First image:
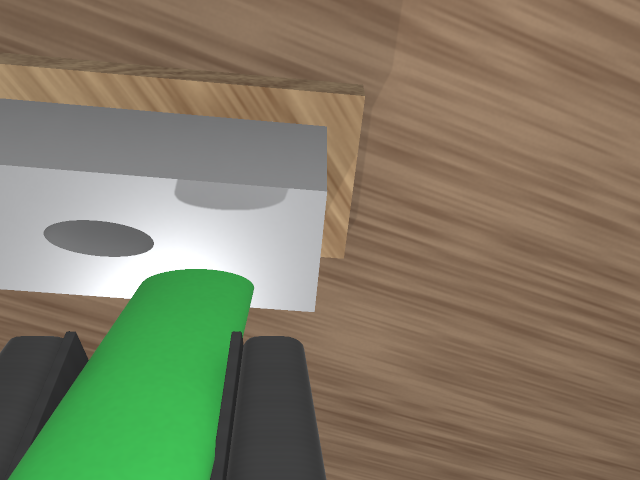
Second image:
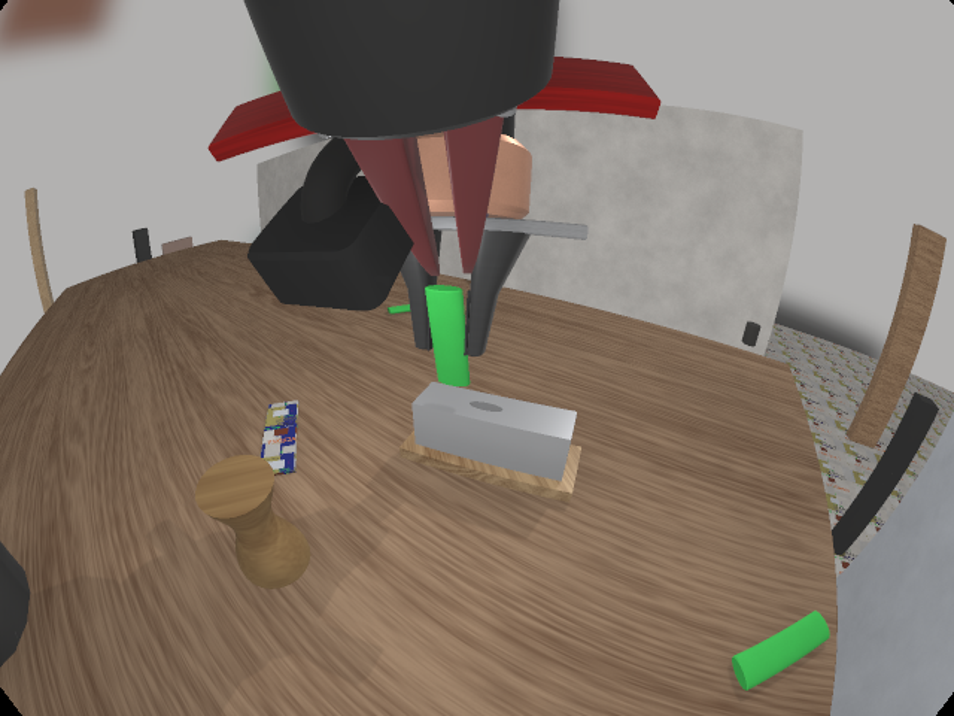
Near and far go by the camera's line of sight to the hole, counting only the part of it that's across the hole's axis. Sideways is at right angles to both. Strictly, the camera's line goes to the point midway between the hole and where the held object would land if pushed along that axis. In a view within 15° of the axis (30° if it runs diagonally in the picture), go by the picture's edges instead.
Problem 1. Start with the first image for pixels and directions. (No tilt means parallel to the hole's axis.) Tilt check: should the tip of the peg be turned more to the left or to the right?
left

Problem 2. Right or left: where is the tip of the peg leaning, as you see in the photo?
right

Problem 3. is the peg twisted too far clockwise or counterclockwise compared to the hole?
counterclockwise

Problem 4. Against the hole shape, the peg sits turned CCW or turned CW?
CCW

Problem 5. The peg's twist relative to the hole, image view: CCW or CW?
CCW

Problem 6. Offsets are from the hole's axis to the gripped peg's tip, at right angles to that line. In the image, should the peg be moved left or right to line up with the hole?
Left

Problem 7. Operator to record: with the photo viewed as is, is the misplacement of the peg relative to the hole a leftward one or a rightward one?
Rightward

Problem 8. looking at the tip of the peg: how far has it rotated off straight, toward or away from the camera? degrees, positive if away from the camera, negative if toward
+11°
